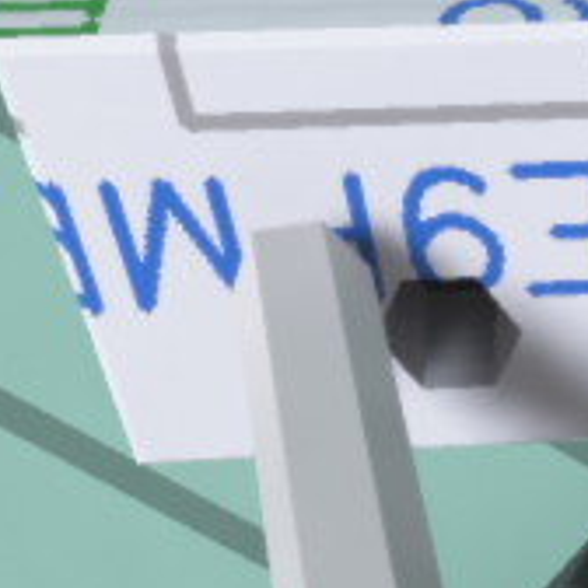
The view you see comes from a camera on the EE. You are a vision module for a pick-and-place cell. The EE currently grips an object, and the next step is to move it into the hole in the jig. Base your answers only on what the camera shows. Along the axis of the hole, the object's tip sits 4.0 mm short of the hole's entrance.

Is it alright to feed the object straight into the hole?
Not yet. Tilt the object's rear end 9° left and 3° to the far side, pivoting on its tip. Turn it 2° clockwise, as seen from its rear end. Shift the object 8.9 mm right and 4.9 mm to the far side. Then slide it straight in.

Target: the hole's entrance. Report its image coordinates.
(449, 334)

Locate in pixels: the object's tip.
(301, 275)

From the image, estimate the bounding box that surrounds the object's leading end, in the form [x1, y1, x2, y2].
[244, 225, 357, 322]

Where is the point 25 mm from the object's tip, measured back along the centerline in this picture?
(348, 534)

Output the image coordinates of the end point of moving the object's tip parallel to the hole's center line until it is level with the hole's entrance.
(306, 238)

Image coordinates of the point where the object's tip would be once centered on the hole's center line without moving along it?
(447, 370)

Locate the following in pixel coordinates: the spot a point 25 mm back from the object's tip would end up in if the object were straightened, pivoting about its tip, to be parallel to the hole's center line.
(263, 549)
